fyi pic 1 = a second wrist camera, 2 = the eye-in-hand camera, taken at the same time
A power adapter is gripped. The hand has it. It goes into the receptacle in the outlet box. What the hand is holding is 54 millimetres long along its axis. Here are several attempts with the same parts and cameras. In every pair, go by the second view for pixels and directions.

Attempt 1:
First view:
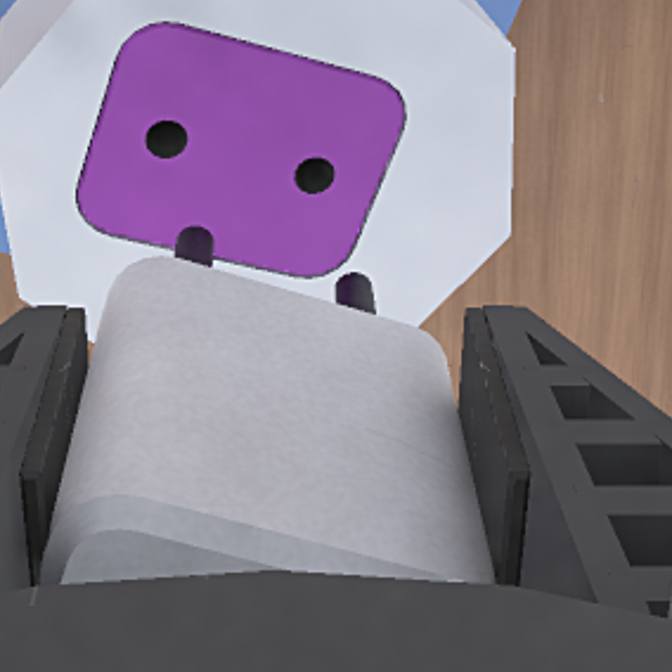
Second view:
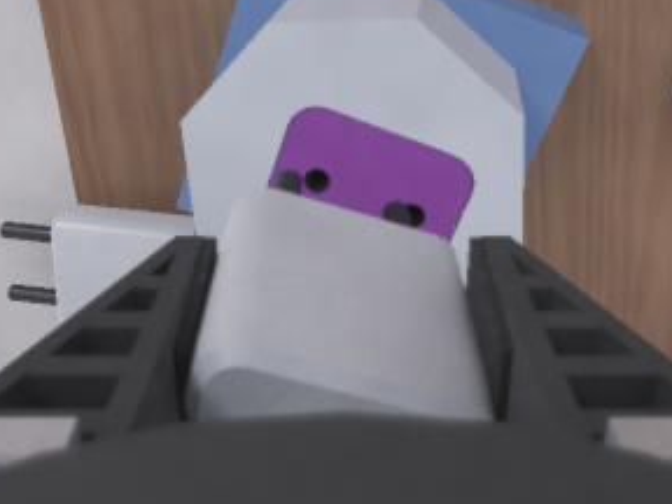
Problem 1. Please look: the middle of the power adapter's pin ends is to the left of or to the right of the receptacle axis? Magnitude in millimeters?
3.9 mm left
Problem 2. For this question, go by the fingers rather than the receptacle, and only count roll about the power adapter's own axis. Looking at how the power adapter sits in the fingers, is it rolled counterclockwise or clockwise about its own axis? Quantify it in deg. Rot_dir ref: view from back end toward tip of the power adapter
18° clockwise
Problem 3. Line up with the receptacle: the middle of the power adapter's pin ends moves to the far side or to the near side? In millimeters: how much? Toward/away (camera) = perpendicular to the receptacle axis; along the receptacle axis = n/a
6.3 mm to the far side
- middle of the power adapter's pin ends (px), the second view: (343,195)
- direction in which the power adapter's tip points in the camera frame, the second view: [0.00, -0.40, 0.92]

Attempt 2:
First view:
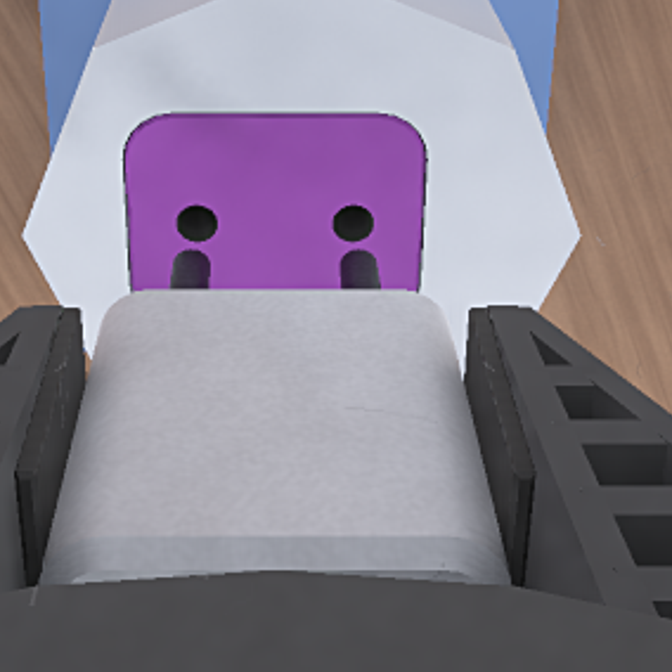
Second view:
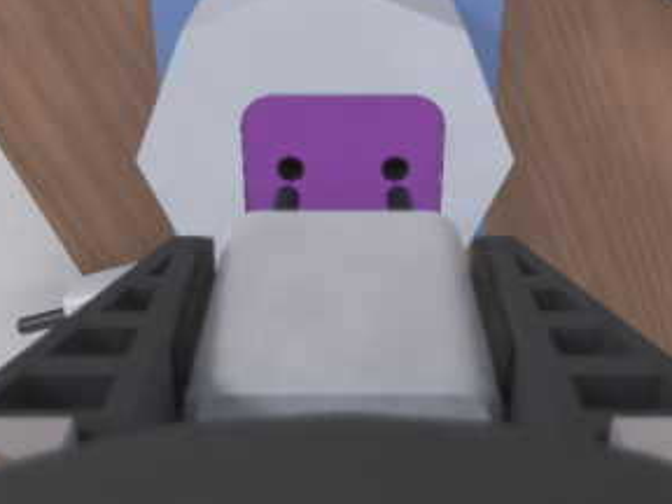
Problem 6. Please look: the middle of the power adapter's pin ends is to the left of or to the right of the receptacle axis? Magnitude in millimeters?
0.0 mm
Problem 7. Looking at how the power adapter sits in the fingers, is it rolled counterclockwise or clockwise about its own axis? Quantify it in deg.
0°
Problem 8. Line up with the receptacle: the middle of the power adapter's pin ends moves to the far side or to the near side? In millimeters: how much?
0.0 mm
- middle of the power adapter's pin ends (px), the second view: (343,195)
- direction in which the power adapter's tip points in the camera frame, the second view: [0.00, -0.40, 0.92]

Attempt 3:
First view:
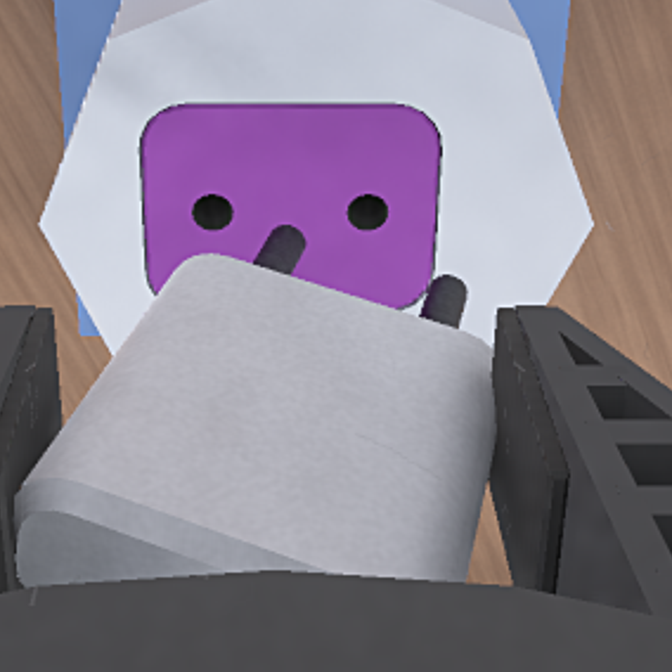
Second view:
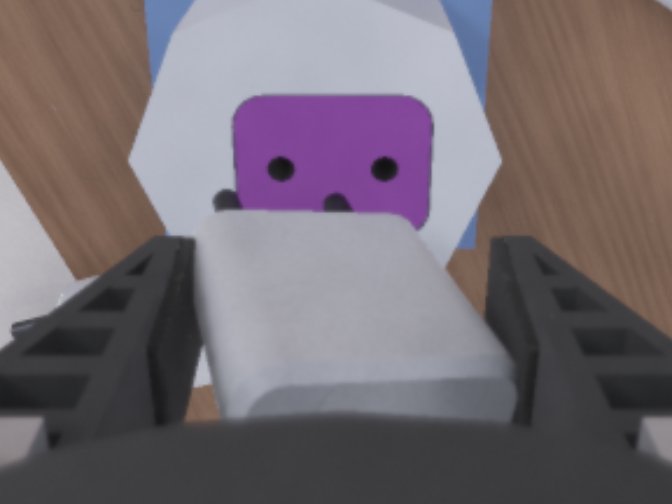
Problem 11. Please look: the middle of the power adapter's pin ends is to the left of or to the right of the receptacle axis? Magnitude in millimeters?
8.7 mm left
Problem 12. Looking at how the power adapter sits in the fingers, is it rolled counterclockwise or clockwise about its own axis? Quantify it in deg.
10° clockwise
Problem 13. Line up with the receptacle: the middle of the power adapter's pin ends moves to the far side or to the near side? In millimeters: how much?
0.9 mm to the near side
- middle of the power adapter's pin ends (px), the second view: (280,201)
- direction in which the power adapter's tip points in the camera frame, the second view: [-0.28, -0.36, 0.89]

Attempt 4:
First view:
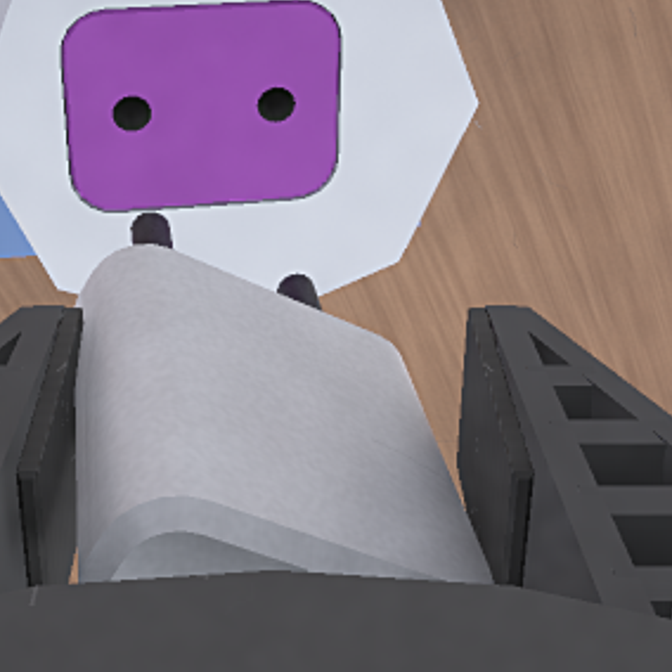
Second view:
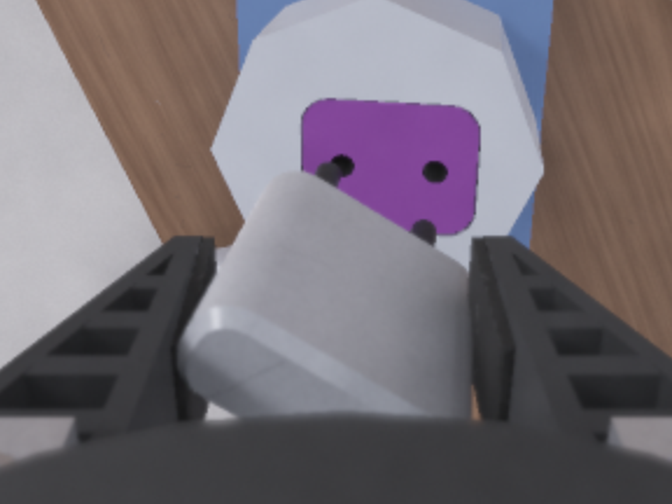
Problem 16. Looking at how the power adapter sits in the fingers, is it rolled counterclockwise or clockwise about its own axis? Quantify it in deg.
30° clockwise
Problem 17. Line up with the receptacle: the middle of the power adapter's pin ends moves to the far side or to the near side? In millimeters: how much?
6.3 mm to the far side
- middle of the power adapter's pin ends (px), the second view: (377,201)
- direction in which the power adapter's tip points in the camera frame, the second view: [0.15, -0.36, 0.92]

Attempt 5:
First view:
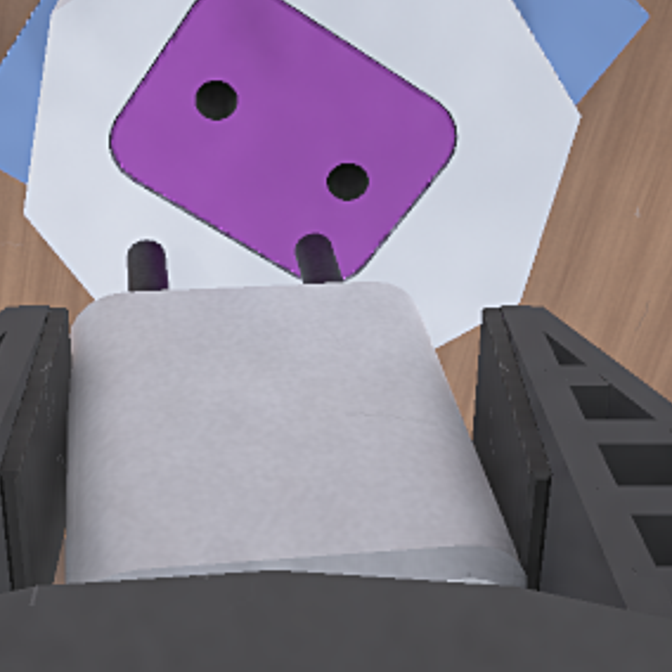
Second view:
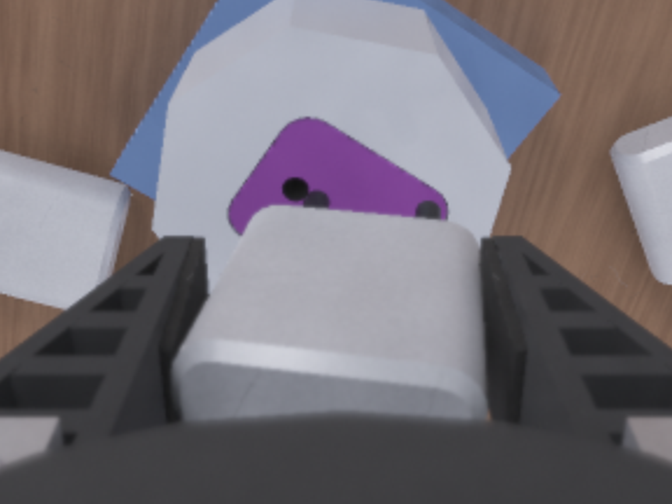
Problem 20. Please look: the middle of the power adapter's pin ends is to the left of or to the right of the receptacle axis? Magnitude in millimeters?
6.3 mm right
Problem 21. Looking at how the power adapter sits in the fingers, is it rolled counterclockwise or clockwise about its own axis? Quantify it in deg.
2° clockwise
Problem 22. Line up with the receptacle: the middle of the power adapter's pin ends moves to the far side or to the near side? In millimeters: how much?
8.2 mm to the far side
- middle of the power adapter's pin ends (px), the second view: (372,205)
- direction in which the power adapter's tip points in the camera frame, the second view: [0.13, -0.33, 0.93]

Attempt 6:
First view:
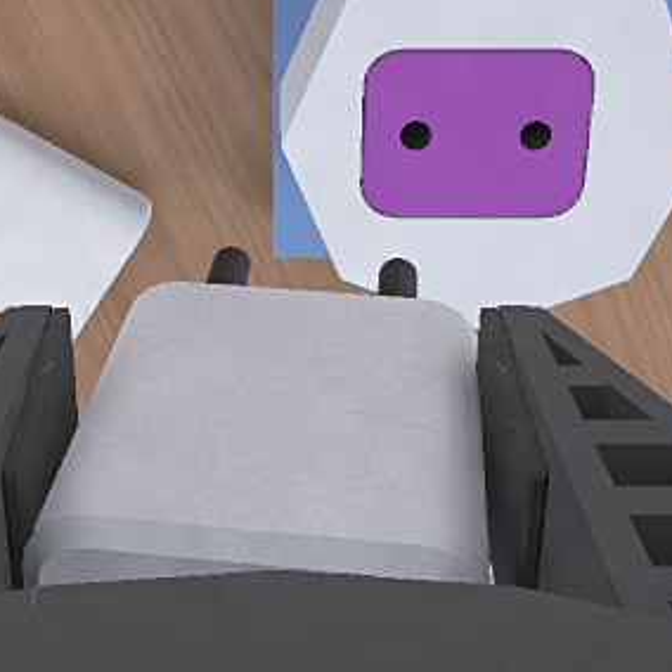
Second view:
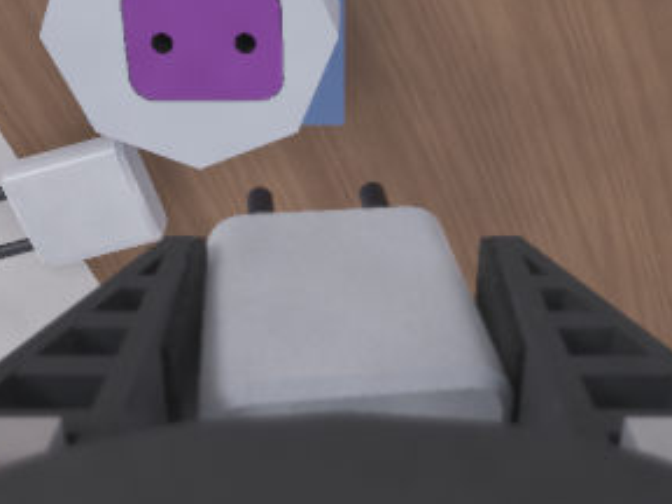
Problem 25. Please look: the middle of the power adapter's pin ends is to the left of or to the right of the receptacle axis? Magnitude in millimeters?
28.3 mm right
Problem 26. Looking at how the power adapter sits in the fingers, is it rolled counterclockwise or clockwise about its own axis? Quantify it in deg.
1° clockwise
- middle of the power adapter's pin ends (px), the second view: (316,194)
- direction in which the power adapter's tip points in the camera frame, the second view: [-0.12, -0.41, 0.91]
